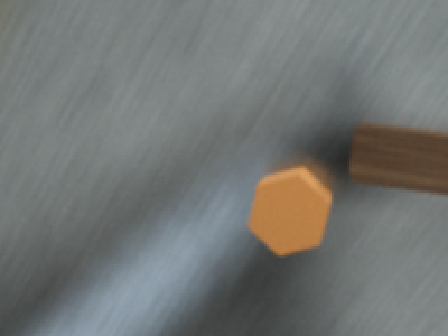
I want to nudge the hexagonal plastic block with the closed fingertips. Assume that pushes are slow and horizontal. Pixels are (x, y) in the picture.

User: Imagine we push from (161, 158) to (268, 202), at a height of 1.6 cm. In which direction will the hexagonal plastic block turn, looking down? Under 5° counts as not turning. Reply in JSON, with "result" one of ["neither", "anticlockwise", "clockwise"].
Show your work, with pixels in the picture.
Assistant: In the picture, it goes mostly right.
The center of mass is at (291, 209).
The push's line passes through the center of mass.
Pushing right, through the center of mass, slides it with almost no turn.
Answer: {"result": "neither"}
